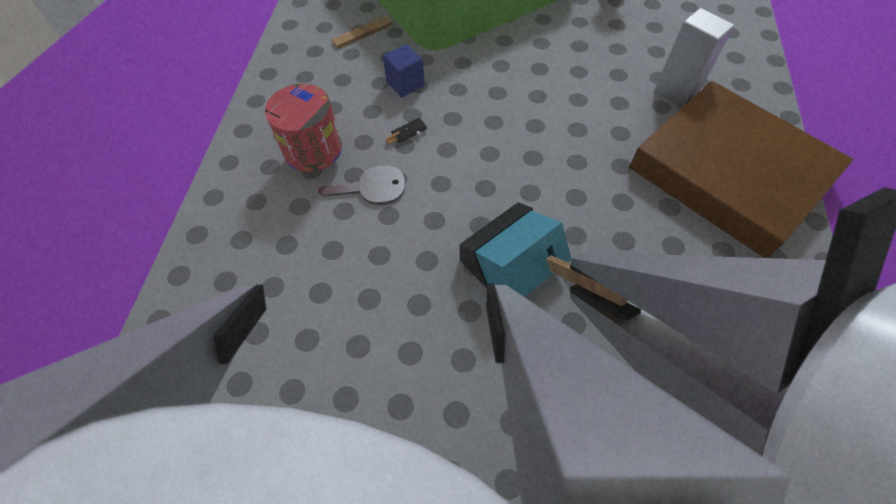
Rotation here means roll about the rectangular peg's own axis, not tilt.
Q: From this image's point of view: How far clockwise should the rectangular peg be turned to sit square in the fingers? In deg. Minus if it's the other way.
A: +18
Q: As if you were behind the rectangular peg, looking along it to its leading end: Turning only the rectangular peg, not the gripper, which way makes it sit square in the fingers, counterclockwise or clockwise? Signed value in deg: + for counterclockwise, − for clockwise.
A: -18
